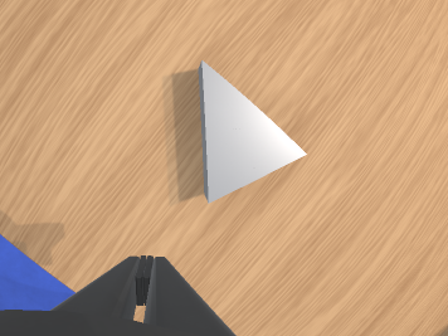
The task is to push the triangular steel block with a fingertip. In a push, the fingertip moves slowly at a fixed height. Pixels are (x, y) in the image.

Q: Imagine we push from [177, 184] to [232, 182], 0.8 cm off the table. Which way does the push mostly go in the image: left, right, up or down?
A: right

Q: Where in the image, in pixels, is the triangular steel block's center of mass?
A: [236, 138]

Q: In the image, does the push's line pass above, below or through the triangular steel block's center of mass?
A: Below it

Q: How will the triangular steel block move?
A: It slides, and turns counterclockwise by about 35° (seen from above).
